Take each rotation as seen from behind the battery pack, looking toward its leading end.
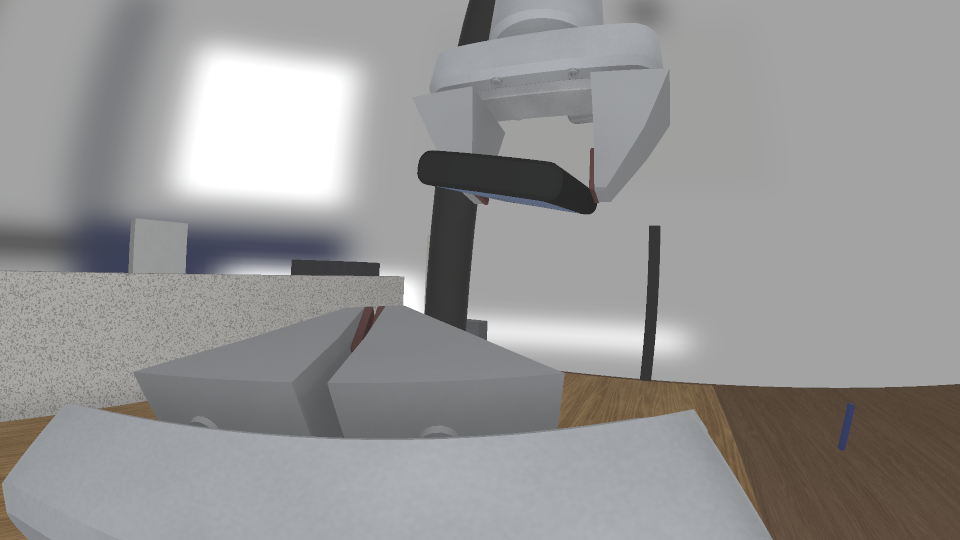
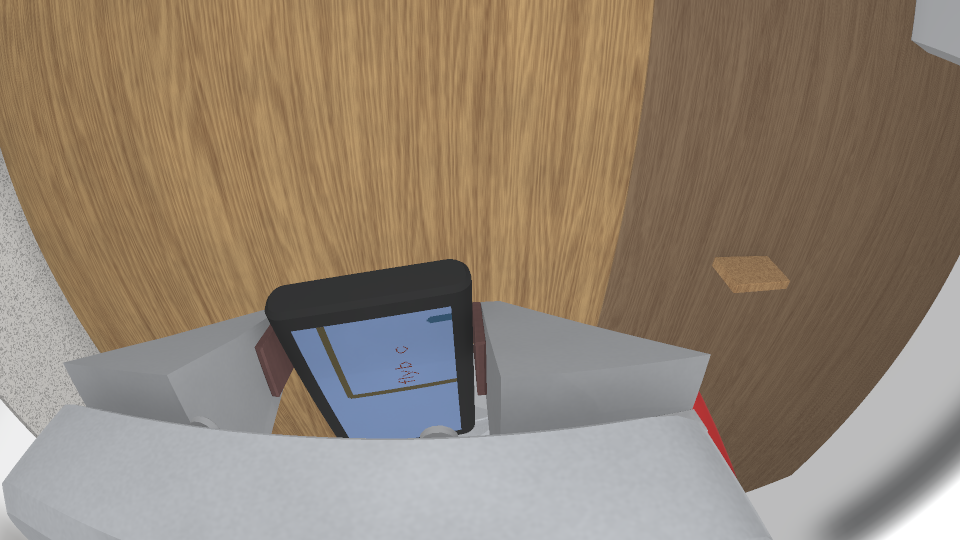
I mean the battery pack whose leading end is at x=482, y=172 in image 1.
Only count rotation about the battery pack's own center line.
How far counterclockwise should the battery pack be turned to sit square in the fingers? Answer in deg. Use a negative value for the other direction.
-10
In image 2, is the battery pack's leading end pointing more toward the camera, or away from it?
away
